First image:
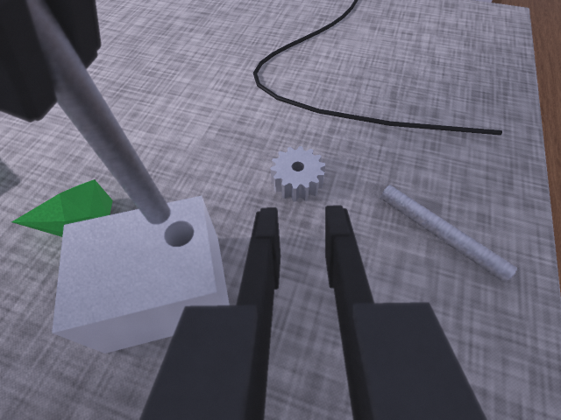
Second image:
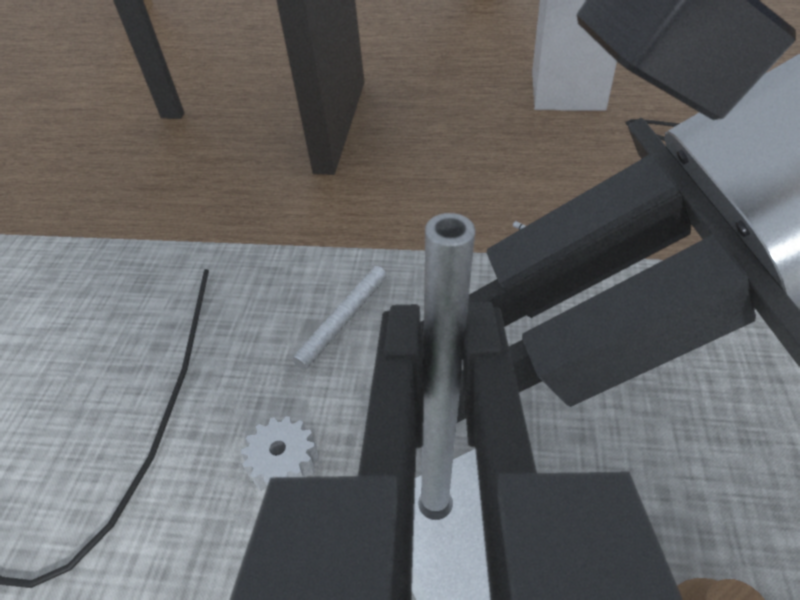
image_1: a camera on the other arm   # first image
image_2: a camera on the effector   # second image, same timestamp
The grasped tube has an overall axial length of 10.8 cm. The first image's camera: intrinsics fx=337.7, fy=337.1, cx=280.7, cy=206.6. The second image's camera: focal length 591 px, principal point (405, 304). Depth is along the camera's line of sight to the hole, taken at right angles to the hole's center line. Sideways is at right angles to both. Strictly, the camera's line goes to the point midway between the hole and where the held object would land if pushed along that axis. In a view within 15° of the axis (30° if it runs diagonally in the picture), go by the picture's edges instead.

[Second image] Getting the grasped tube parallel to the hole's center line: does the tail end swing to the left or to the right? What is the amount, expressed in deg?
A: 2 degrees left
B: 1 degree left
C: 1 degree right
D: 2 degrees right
A

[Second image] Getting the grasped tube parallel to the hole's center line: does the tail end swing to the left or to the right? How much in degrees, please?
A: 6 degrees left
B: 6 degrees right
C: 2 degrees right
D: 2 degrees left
D

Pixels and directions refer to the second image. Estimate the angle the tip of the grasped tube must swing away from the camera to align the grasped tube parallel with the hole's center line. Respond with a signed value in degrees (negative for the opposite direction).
1

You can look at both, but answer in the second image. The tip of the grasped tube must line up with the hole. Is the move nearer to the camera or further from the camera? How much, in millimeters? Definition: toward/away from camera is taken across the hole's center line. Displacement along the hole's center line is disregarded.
4 mm further

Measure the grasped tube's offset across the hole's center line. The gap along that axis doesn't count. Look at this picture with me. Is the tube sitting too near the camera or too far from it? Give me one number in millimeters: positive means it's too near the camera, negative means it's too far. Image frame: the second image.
+4 mm
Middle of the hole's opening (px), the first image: (179, 233)
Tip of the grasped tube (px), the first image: (158, 213)
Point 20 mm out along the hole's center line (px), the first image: (163, 205)
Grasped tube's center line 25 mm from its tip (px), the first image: (130, 172)
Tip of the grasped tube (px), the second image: (435, 497)
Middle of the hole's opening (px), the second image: (435, 502)
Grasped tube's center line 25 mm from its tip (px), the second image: (437, 458)
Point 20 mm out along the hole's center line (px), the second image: (434, 475)
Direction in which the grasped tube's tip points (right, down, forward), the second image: [0.01, 0.68, 0.74]
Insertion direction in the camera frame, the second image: [0.06, 0.67, 0.74]
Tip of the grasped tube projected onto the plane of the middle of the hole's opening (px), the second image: (435, 514)
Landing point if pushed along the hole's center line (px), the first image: (169, 231)
